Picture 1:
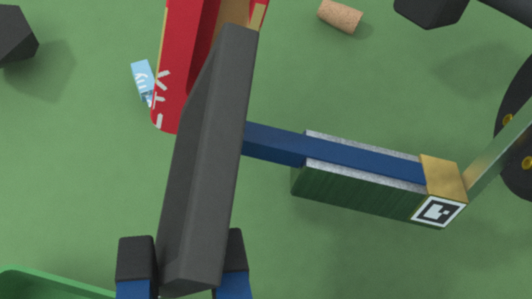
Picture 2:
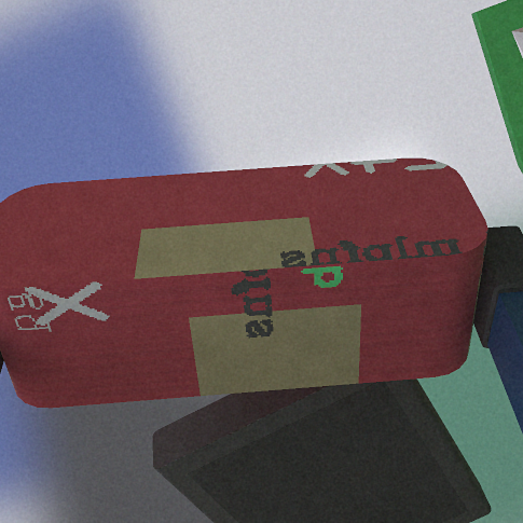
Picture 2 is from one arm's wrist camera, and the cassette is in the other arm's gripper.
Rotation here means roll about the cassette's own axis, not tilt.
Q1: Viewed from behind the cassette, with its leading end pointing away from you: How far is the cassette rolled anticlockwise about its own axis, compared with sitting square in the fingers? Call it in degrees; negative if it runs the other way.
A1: -15

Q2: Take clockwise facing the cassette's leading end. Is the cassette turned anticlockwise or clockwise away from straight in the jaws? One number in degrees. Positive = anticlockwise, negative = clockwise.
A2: 15

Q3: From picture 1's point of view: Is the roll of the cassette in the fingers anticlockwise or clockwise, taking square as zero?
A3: Clockwise

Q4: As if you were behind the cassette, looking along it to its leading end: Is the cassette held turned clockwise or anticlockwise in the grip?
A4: Clockwise
